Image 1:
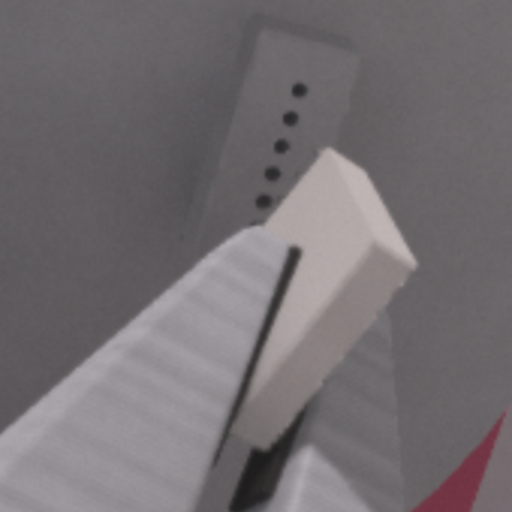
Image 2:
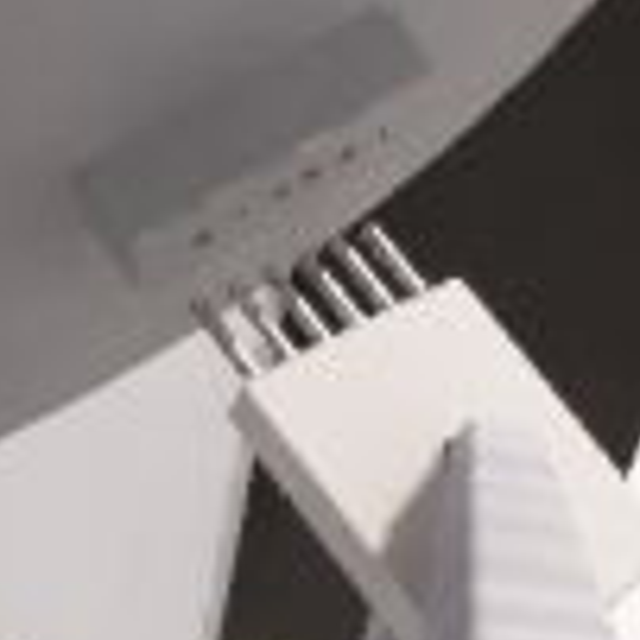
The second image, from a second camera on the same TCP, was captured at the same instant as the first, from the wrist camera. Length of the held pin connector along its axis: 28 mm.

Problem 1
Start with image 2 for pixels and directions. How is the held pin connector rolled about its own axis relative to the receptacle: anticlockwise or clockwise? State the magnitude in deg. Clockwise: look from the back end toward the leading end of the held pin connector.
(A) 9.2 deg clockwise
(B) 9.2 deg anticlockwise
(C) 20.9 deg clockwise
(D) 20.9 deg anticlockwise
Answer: C
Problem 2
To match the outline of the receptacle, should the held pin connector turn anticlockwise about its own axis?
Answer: yes
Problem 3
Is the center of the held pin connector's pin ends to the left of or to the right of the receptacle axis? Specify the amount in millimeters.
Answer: 3.2 mm left
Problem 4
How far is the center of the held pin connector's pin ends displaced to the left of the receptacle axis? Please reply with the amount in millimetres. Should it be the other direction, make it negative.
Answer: 3.2
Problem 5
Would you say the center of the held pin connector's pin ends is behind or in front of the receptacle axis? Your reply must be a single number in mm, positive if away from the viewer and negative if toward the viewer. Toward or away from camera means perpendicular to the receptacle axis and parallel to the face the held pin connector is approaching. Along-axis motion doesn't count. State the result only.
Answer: -0.9
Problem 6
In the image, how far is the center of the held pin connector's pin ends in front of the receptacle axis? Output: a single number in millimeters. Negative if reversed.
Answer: 0.9
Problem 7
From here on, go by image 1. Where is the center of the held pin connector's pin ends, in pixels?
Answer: (271, 212)
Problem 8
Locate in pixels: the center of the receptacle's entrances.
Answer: (277, 161)
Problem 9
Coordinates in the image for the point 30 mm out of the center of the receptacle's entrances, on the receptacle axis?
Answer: (347, 300)
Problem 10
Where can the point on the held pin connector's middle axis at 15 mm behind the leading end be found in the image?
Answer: (295, 278)
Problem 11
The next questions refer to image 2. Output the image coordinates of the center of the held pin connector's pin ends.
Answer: (285, 262)
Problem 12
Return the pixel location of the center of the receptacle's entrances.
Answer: (294, 186)
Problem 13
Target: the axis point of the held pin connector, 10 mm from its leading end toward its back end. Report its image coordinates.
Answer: (385, 389)
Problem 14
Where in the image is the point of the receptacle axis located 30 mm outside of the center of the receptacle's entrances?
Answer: (593, 576)
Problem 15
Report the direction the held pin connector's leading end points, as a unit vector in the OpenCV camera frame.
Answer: [-0.64, -0.74, 0.18]
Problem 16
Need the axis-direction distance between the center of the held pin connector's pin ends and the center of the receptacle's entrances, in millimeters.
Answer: 4.0
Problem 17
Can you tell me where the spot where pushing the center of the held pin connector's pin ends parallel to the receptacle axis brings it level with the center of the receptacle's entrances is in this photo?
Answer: (247, 212)
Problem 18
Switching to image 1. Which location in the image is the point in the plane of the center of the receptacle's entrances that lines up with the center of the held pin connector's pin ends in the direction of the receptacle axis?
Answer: (264, 196)
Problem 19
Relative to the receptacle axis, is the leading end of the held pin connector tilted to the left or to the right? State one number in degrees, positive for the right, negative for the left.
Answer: 1.4
